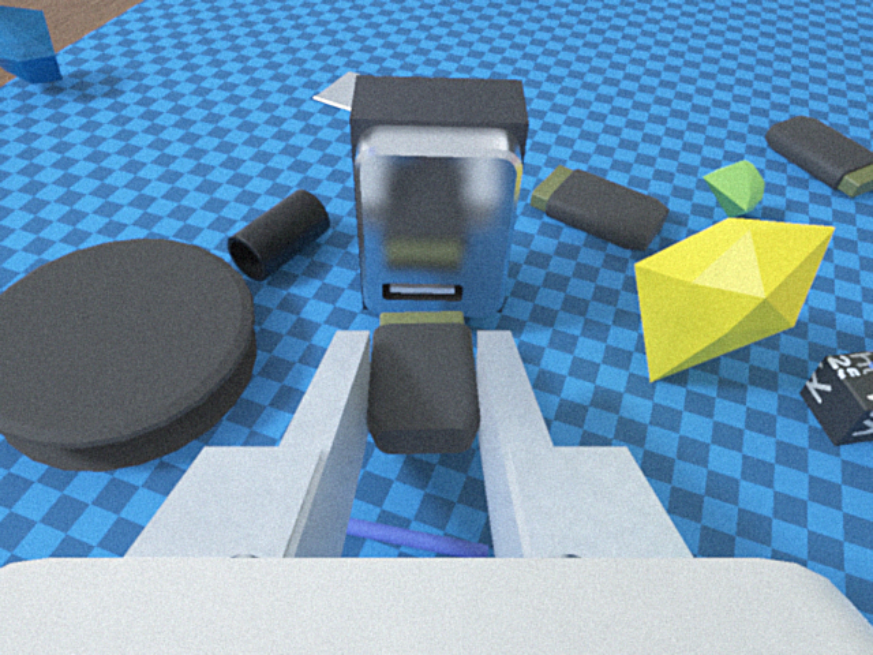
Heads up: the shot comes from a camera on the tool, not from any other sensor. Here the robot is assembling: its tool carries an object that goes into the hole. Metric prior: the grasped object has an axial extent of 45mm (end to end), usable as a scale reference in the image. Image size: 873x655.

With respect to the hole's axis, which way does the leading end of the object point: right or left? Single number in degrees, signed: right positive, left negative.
-1
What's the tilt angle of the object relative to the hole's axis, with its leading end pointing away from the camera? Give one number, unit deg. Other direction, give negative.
10
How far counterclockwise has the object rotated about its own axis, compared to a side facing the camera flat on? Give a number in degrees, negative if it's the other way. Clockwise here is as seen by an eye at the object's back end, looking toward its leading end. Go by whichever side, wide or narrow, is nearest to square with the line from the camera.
0
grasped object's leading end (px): (421, 320)
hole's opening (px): (422, 292)
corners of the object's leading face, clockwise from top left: (379, 312), (463, 310), (462, 329), (381, 330)
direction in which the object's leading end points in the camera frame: [-0.03, -0.62, 0.79]
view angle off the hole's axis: 45°
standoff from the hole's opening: 11 mm
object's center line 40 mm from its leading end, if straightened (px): (419, 442)
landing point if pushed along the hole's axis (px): (422, 292)
